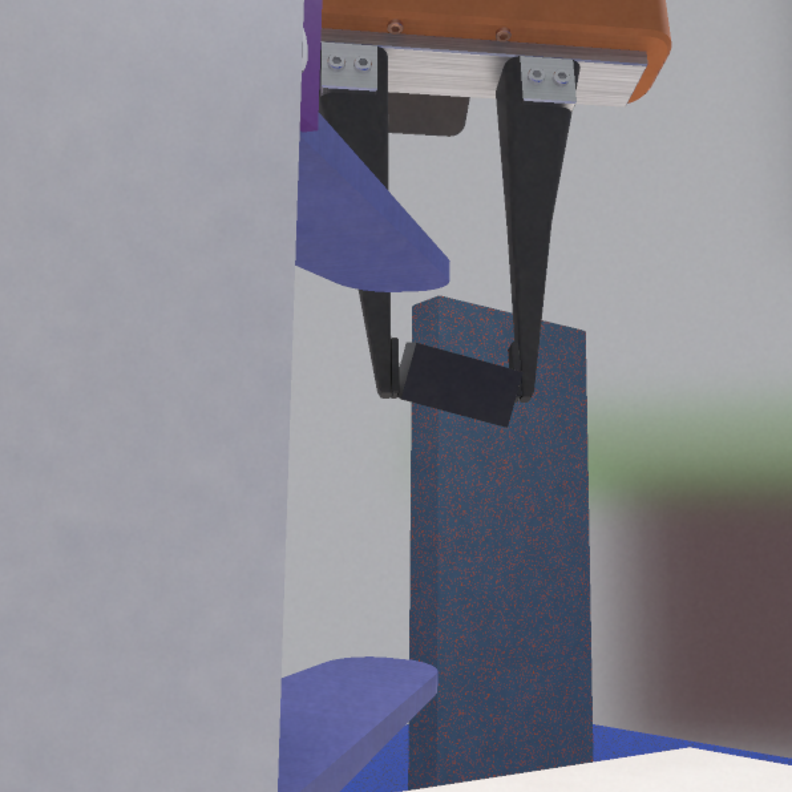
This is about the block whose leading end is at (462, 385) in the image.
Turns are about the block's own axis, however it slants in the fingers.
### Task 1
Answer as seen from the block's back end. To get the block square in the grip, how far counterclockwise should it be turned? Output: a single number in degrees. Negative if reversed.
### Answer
-13.2

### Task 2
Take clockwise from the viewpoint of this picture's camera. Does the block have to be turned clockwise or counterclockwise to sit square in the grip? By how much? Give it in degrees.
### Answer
counterclockwise, 13.2 deg

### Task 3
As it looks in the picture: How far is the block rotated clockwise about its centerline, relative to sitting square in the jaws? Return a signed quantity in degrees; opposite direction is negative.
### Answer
13.2
